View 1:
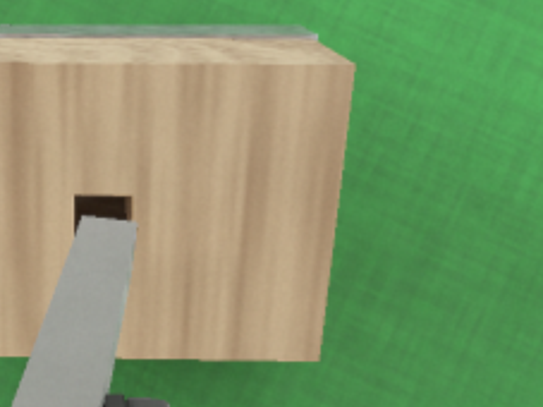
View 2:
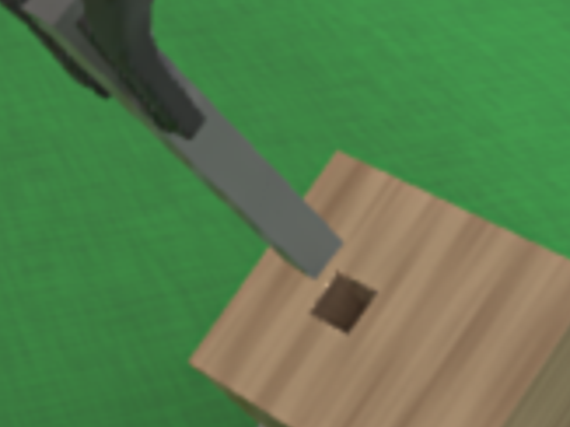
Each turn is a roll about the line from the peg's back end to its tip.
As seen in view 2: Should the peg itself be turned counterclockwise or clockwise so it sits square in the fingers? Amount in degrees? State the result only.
4° counterclockwise
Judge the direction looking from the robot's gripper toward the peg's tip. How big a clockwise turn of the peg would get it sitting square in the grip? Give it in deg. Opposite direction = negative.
-4
